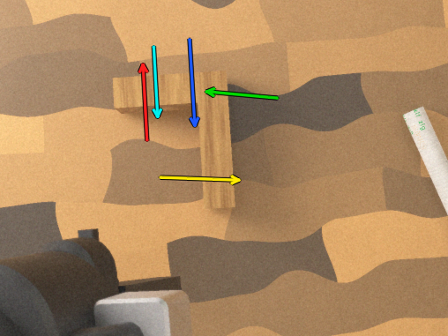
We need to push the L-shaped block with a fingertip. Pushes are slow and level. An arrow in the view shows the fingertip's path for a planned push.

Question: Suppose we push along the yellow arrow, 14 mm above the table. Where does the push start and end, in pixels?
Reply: From [160, 177] to [238, 180]

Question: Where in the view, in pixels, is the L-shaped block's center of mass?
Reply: [193, 123]

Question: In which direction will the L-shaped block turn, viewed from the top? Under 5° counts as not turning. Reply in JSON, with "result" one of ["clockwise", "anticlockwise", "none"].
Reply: {"result": "anticlockwise"}
